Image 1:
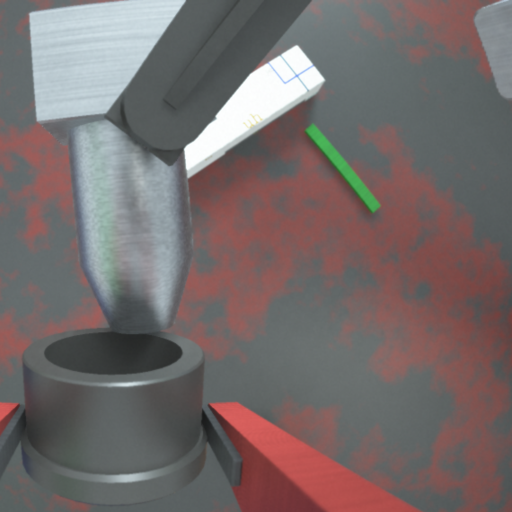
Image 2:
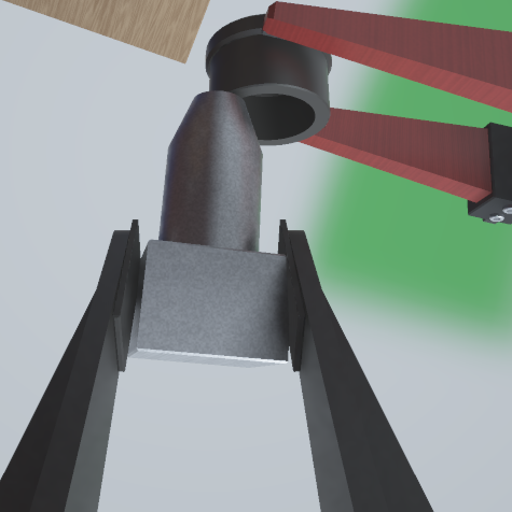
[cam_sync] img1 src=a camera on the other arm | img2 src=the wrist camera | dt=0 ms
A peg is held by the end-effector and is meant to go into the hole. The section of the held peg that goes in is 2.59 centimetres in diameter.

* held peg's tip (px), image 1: (142, 325)
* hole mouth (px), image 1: (113, 350)
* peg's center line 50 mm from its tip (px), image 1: (122, 106)
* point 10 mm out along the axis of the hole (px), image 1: (113, 301)
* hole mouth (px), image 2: (268, 118)
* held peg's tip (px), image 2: (218, 103)
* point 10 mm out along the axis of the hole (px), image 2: (268, 148)
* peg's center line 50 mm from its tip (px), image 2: (205, 280)
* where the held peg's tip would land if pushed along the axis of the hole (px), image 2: (219, 100)
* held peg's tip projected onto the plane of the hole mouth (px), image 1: (142, 328)

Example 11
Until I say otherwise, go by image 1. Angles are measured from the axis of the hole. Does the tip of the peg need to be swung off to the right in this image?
No.

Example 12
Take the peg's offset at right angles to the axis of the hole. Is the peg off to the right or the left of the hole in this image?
The right

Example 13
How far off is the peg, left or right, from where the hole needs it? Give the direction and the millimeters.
6.2 mm right

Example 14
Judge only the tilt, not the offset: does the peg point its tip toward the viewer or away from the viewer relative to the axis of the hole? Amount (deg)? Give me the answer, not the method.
toward, 1°

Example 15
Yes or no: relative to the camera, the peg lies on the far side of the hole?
Yes

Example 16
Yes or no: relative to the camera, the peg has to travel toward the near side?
Yes

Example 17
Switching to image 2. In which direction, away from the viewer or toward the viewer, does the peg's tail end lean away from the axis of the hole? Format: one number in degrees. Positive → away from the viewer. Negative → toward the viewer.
5

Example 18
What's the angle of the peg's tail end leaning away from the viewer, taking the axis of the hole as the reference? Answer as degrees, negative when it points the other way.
5
